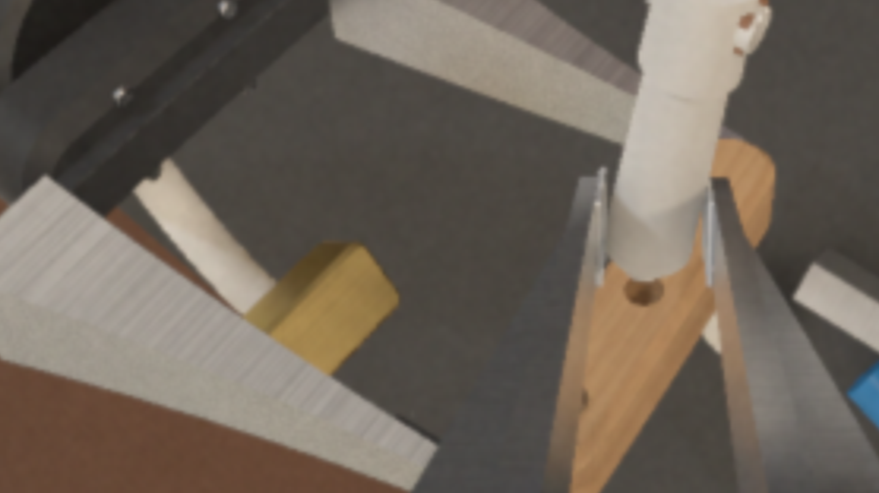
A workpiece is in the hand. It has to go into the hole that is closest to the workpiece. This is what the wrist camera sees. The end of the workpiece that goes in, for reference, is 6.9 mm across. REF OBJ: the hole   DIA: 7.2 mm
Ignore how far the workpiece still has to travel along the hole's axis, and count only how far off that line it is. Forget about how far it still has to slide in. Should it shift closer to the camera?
No
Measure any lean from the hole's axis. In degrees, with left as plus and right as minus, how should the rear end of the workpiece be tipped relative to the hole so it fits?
+9°
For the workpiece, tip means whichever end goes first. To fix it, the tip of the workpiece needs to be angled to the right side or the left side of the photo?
It needs to be angled to the right side.
